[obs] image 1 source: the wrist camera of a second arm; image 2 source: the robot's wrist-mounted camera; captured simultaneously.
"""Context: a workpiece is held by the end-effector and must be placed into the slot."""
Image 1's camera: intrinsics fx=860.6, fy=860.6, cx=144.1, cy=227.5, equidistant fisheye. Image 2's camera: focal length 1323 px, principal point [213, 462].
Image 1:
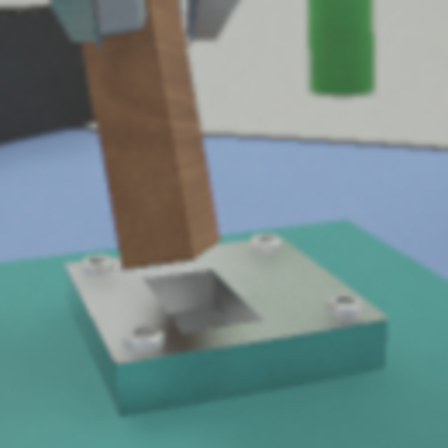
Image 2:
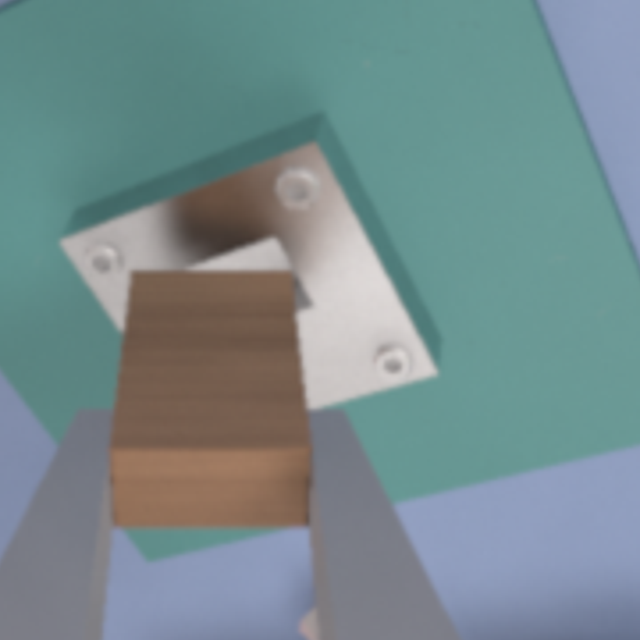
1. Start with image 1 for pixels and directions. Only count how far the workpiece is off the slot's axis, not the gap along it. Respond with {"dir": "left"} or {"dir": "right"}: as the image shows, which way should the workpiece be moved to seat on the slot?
{"dir": "right"}
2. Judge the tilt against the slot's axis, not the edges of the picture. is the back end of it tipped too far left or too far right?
left
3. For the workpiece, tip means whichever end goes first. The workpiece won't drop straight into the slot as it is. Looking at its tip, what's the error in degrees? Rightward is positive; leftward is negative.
+8°
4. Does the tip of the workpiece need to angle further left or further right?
Further left
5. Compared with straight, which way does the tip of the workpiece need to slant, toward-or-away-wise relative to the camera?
Away from the camera
